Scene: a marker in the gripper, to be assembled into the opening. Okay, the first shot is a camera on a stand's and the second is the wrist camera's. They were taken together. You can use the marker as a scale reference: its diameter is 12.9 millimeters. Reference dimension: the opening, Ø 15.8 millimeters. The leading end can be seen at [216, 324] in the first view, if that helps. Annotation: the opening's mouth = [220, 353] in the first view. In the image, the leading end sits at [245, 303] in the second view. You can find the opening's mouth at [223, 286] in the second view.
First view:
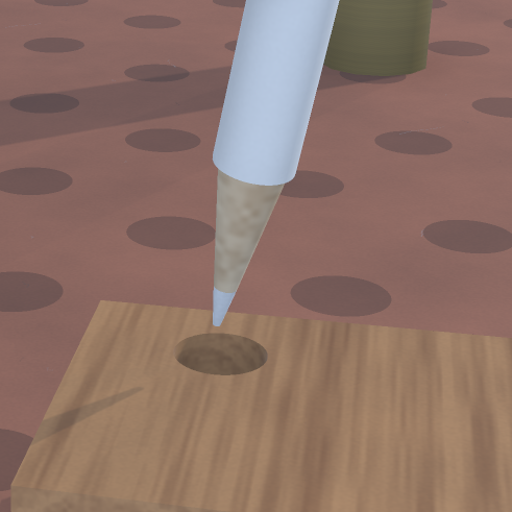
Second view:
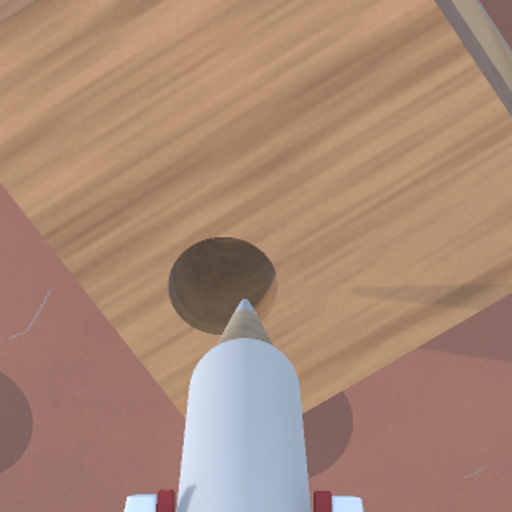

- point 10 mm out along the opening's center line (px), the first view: [223, 299]
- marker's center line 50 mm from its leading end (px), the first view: [282, 43]
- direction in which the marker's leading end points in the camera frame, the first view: [-0.14, 0.84, 0.53]
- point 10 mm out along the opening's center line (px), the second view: [221, 325]
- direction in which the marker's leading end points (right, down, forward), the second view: [-0.02, -0.06, 1.00]
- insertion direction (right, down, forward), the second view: [-0.01, -0.26, 0.96]
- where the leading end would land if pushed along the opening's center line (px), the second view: [245, 277]
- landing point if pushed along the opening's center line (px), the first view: [214, 362]
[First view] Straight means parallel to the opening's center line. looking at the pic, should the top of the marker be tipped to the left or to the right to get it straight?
left
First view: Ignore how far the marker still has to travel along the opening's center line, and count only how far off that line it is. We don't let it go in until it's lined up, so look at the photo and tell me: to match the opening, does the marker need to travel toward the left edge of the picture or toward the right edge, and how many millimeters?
Toward the right edge, 0.9 mm
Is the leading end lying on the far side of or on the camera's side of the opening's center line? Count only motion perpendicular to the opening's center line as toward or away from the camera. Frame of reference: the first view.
camera's side
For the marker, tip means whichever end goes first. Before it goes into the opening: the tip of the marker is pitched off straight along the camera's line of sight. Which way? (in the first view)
Away from the lens
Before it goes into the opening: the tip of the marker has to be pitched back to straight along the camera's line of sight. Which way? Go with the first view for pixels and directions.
Toward the lens
